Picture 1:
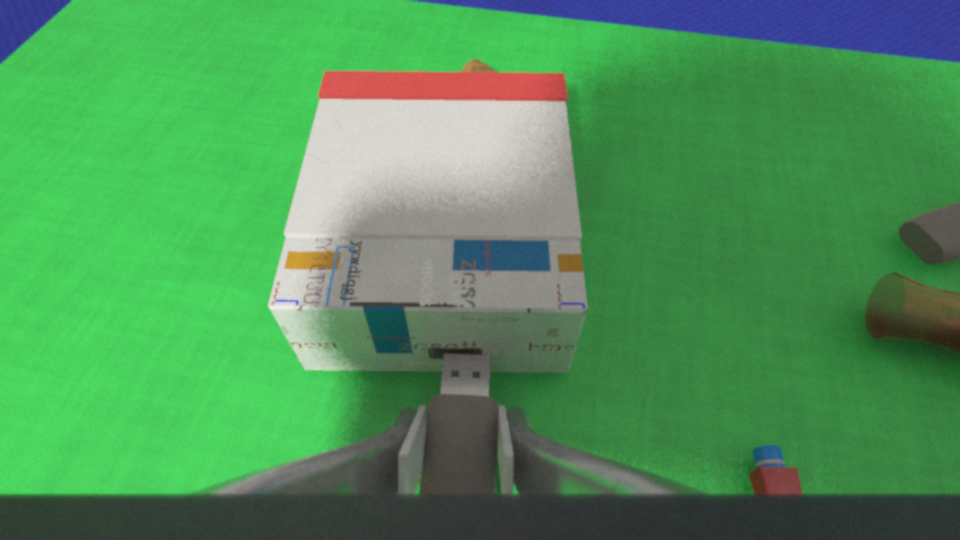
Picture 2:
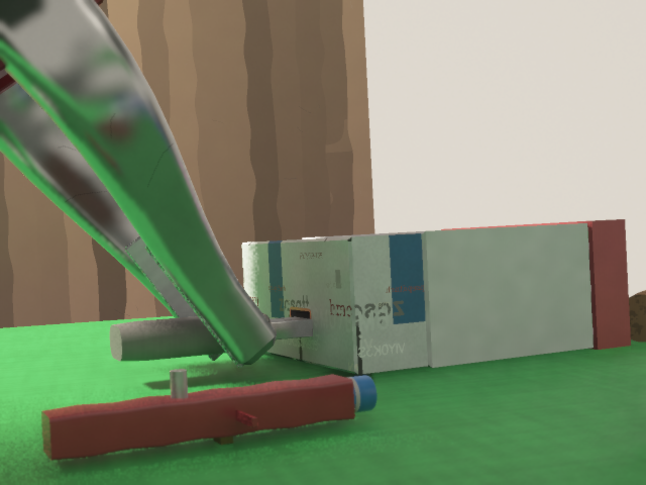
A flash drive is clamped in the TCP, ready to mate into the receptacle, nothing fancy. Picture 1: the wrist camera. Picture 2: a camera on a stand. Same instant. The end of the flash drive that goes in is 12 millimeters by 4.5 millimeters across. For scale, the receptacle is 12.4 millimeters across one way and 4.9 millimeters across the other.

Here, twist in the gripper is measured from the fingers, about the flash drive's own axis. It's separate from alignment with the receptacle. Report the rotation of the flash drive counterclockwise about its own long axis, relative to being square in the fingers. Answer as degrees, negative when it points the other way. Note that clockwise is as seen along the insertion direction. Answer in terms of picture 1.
0
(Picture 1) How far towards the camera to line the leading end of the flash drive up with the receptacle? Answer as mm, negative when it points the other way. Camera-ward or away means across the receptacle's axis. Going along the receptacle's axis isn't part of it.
+2
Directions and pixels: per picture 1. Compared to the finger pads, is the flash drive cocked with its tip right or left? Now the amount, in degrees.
3 degrees right
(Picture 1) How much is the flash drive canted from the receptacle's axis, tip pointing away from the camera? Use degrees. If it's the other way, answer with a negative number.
0
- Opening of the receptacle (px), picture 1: x=455, y=353
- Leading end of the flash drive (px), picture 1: x=467, y=357
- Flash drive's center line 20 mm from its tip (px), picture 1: x=461, y=433
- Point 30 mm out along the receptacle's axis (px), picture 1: x=450, y=472
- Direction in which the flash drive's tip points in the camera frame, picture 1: [0.05, -0.81, 0.58]
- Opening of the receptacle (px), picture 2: x=300, y=319
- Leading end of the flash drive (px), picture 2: x=304, y=326
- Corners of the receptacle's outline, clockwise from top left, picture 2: x=290, y=309, x=309, y=311, x=310, y=330, x=291, y=327
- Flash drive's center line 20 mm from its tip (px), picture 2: x=232, y=332
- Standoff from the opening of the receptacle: 0 mm
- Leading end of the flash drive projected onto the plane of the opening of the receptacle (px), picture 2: x=305, y=326
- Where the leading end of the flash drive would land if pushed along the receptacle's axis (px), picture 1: x=467, y=356
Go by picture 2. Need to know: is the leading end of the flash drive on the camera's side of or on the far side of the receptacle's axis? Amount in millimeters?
3 mm to the camera's side
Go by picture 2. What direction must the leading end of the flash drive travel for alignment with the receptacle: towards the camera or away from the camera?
Away
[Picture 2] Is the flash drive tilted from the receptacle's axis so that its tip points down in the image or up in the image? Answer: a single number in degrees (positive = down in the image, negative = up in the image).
0
